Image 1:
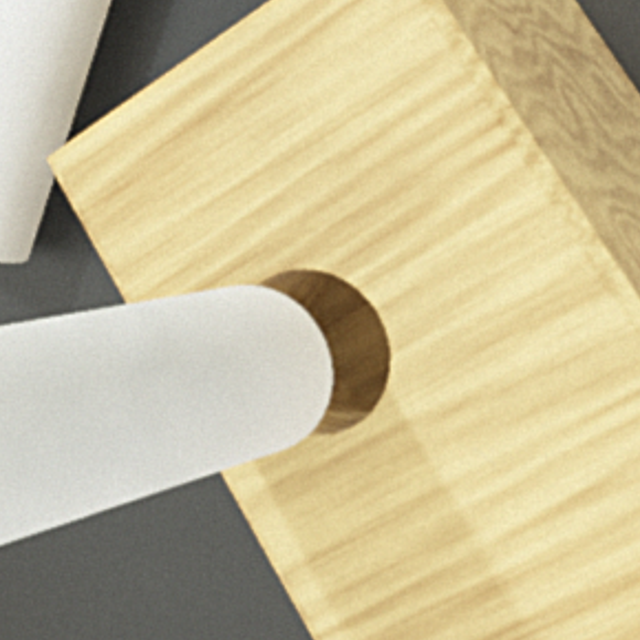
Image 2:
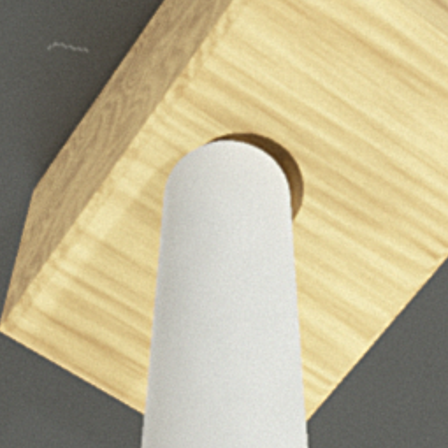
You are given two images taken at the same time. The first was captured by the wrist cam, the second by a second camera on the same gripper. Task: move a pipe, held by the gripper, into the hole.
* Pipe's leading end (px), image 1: (250, 369)
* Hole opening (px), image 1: (308, 352)
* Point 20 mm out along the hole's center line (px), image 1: (218, 374)
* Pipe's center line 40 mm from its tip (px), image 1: (37, 422)
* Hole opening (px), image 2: (242, 190)
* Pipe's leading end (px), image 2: (226, 200)
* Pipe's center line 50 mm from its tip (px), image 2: (224, 415)
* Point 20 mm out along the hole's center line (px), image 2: (243, 260)
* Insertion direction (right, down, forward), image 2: [-0.02, -0.54, 0.84]
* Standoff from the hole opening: 7.3 mm
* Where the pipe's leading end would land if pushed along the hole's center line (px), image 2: (227, 175)
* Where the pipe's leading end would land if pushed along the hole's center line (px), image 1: (282, 361)

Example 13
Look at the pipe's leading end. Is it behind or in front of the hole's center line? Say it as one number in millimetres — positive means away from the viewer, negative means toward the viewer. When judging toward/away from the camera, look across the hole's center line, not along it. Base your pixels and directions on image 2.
-2.0

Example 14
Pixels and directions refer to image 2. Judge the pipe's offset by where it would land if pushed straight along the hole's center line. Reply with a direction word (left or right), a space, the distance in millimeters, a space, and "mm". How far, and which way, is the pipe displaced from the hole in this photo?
left 2.0 mm

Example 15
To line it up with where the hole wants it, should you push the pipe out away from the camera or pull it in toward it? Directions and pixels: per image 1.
Pull in

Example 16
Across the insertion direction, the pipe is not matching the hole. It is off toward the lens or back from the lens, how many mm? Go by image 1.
Back from the lens, 2.8 mm.
